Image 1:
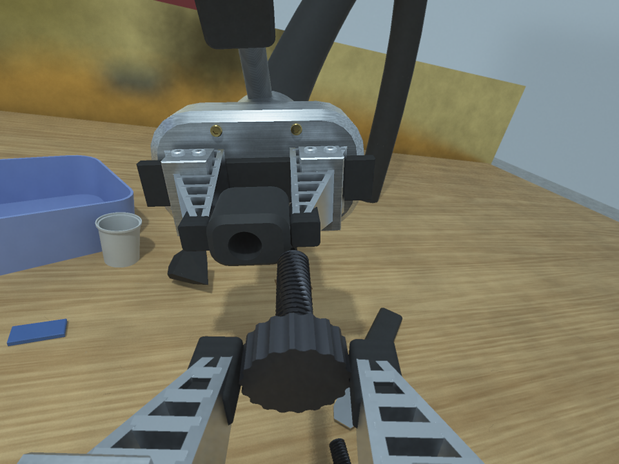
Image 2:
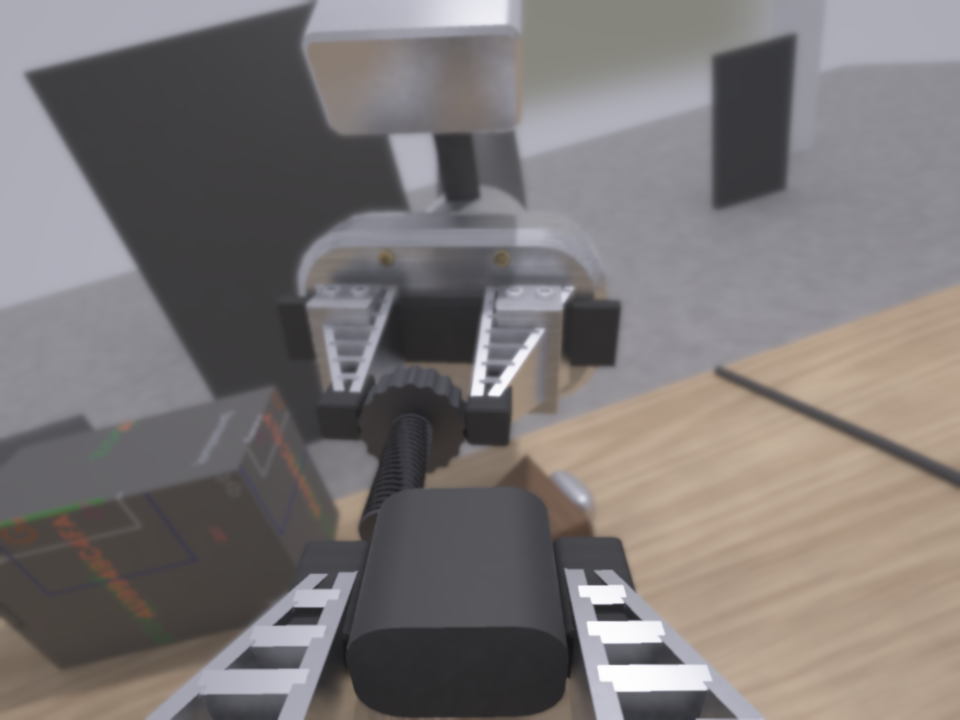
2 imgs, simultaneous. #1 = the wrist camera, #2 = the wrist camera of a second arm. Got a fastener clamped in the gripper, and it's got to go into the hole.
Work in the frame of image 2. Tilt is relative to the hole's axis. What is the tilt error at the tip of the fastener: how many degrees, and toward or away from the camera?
5° toward the camera
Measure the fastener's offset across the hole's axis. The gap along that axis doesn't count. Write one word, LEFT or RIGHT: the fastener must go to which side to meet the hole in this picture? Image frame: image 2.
RIGHT
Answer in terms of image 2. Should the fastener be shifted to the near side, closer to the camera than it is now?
Yes
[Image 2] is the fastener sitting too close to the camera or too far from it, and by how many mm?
too far from the camera, 6.8 mm
